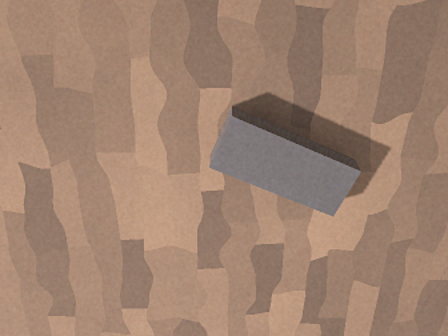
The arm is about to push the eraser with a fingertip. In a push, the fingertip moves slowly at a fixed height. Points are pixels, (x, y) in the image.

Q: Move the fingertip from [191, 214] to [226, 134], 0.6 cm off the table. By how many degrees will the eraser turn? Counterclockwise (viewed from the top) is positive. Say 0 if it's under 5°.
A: -36

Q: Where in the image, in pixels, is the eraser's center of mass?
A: [284, 163]

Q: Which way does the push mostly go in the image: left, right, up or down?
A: up
